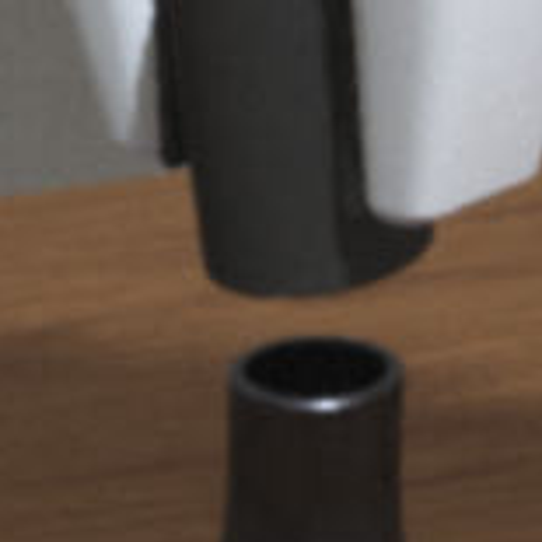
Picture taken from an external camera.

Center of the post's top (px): (315, 368)
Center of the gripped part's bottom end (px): (318, 250)
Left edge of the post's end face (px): (226, 369)
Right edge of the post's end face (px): (404, 366)
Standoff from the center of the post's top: 12.5 mm
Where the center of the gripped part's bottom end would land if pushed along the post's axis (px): (315, 368)
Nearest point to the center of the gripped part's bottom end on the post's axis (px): (317, 249)
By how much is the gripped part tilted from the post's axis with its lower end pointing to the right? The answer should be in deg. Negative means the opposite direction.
+7
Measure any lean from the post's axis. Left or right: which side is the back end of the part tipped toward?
Left
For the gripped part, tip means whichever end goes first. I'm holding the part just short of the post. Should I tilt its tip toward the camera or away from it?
Toward the camera.
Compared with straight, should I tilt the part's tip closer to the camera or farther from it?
Closer to the camera.
